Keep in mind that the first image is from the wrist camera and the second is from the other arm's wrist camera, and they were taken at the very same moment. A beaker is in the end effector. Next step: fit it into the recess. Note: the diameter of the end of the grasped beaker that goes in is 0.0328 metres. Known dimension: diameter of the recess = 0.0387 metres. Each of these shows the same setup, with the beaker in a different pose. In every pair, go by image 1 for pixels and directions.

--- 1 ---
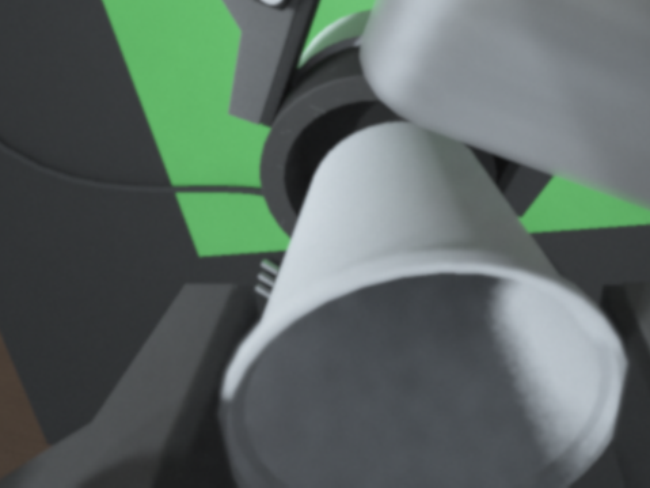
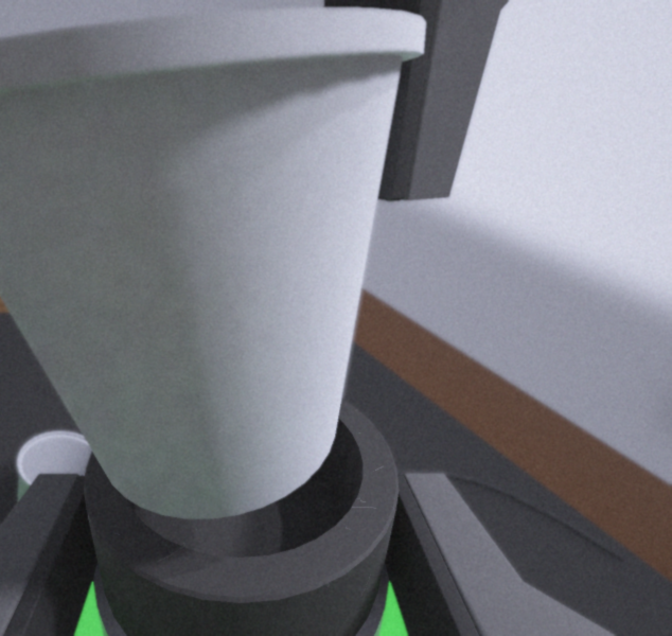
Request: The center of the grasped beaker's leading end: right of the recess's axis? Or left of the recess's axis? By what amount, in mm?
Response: right, 4.6 mm
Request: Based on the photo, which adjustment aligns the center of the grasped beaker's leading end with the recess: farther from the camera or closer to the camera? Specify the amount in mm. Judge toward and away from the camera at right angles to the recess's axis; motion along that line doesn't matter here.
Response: farther, 3.9 mm
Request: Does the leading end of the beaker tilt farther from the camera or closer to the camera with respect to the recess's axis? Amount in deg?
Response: farther, 1°
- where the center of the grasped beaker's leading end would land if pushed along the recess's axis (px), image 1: (401, 170)
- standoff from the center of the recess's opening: 9.9 mm

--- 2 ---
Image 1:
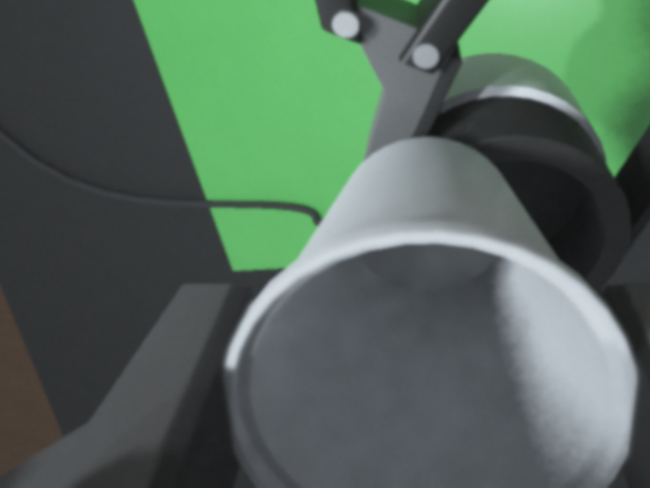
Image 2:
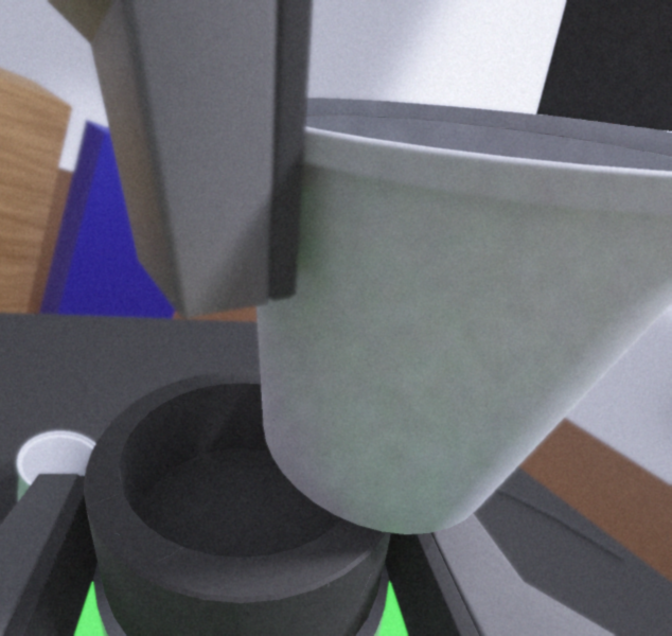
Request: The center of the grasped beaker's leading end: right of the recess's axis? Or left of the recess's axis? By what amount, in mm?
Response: left, 15.8 mm
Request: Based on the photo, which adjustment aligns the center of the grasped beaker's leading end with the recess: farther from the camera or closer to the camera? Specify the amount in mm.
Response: farther, 12.2 mm
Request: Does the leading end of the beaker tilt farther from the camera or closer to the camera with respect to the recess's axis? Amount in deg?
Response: farther, 8°
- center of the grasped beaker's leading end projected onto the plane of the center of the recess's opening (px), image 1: (426, 200)
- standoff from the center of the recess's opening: 5.4 mm

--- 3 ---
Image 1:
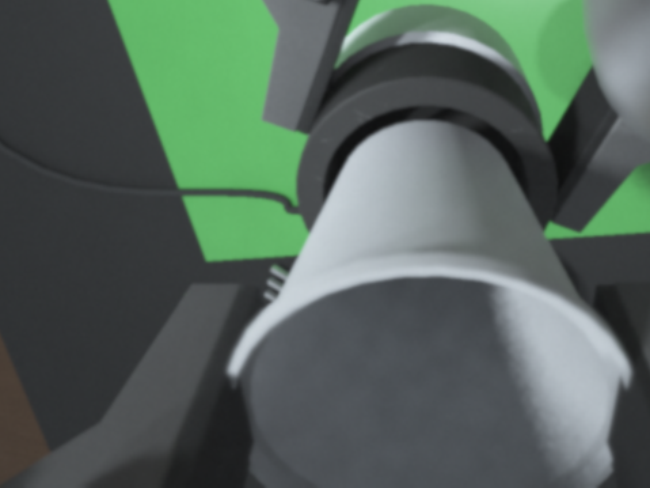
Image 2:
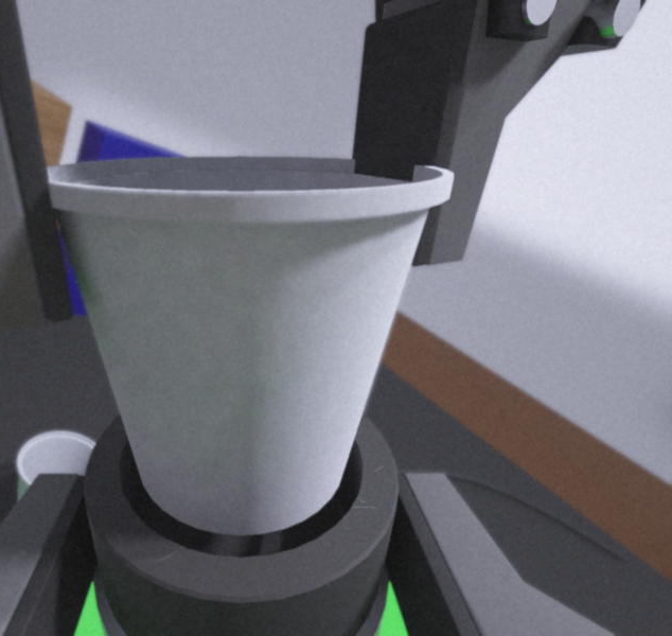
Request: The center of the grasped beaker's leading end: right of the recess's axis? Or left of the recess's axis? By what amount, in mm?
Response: 0.0 mm
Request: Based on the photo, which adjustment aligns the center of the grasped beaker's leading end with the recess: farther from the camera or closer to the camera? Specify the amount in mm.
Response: 0.0 mm
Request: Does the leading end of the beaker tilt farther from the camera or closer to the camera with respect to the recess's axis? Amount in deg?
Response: 0°
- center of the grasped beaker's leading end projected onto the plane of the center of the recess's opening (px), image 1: (425, 197)
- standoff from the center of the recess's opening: 0.2 mm

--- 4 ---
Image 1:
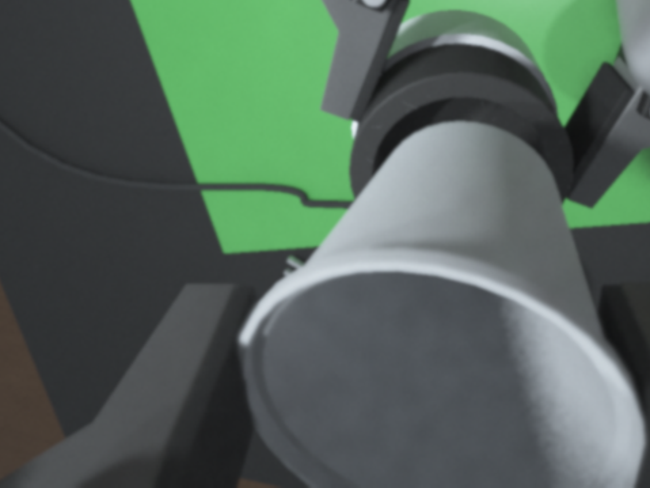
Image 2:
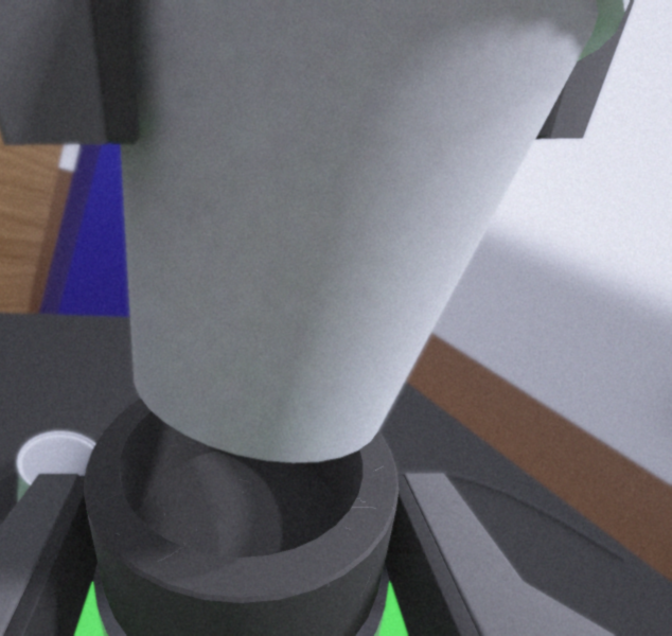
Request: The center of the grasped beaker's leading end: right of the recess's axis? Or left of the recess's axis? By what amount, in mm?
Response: right, 0.8 mm
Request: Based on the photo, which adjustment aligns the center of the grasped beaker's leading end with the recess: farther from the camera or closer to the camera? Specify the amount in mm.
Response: farther, 5.8 mm
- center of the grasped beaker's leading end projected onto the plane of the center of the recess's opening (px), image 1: (461, 153)
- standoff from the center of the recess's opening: 16.5 mm

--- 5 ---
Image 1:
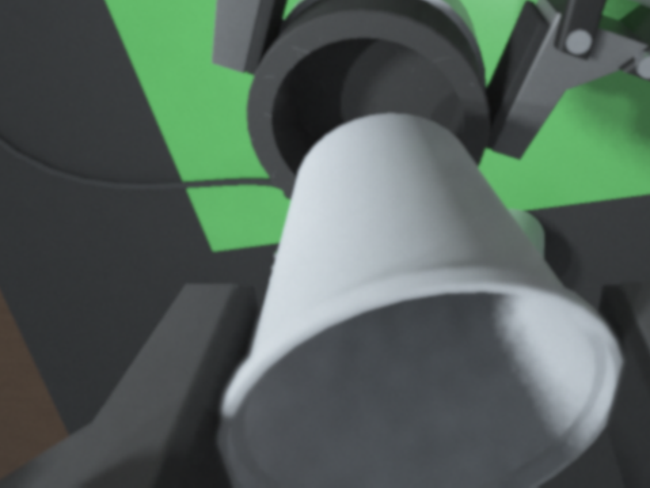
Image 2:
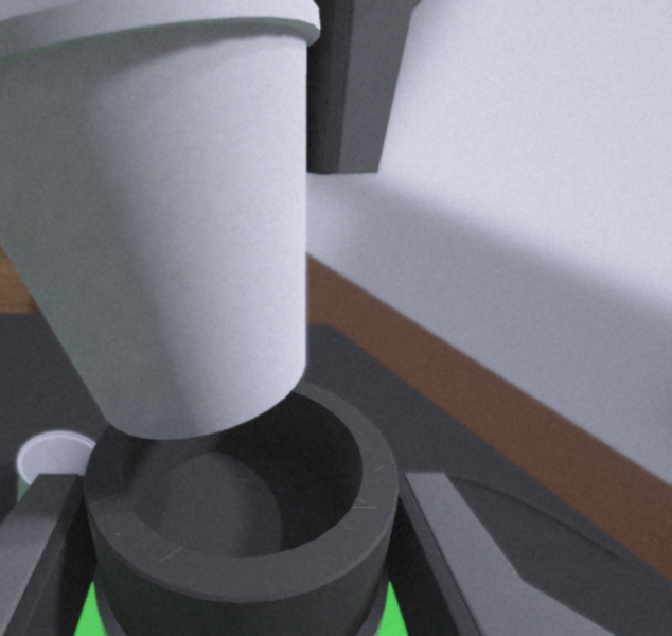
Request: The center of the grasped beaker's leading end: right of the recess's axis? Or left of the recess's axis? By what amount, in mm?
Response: right, 5.2 mm
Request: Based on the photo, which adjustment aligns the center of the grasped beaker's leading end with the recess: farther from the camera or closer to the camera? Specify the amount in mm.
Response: closer, 5.4 mm
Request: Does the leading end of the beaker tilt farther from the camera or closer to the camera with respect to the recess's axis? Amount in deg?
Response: closer, 3°
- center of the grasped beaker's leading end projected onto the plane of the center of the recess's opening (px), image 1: (389, 155)
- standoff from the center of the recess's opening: 12.1 mm
